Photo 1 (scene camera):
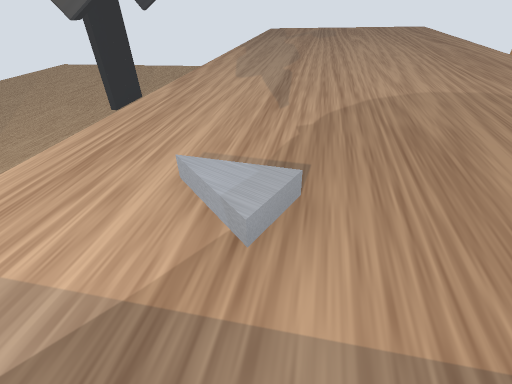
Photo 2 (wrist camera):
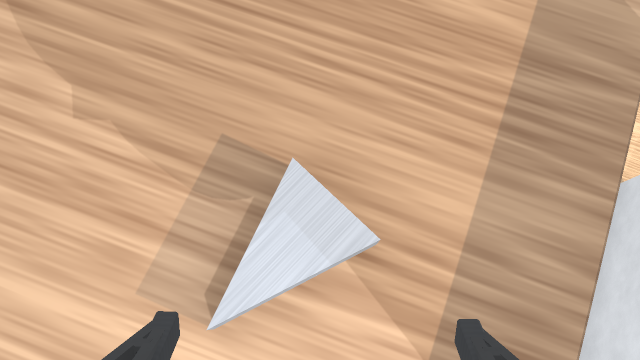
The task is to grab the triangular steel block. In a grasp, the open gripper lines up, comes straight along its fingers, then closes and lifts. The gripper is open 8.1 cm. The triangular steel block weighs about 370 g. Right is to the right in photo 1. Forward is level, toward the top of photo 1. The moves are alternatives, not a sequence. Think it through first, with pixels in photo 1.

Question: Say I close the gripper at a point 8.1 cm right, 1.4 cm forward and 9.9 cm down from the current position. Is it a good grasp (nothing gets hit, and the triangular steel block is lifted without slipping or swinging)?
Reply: Open fingertips: (296, 161) and (333, 236)
Their height above the table: 0.8 cm
Way in: clear.
The fingers overlap it by 1.5 cm from their tips.
They meet a corner or a slope.
That's too steep for friction to hold.
Answer: No.

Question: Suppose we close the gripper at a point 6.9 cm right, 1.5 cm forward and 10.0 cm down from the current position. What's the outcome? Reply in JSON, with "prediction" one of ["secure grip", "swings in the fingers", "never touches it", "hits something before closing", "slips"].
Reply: Open fingertips: (280, 162) and (309, 237)
Their height above the table: 0.7 cm
Way in: clear.
The fingers overlap it by 1.7 cm from their tips.
They meet a corner or a slope.
That's too steep for friction to hold.
Answer: {"prediction": "slips"}

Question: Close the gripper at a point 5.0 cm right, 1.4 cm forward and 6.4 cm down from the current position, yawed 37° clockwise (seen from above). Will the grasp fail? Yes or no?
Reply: Open fingertips: (216, 174) and (291, 117)
Their height above the table: 4.3 cm
Way in: clear.
Between the pads: nothing. They close 2.8 cm short of it.
Answer: Yes

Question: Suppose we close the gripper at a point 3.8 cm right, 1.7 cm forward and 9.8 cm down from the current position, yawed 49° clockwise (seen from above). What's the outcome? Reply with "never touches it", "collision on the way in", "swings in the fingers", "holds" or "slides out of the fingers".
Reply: Open fingertips: (190, 221) and (282, 165)
Their height above the table: 1.0 cm
Way in: clear.
The fingers overlap it by 1.4 cm from their tips.
Width at the pads: 4.1 cm
Once gripped, the pads press on it about 20° from head-on.
Weight: about 370 g
Center of mass: (238, 190)
The pads can hold that.
Answer: holds

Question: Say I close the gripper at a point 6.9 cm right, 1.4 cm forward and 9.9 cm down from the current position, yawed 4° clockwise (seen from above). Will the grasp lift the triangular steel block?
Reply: Open fingertips: (284, 162) and (304, 239)
Their height above the table: 0.8 cm
Way in: clear.
The fingers overlap it by 1.6 cm from their tips.
They meet a corner or a slope.
That's too steep for friction to hold.
Answer: No
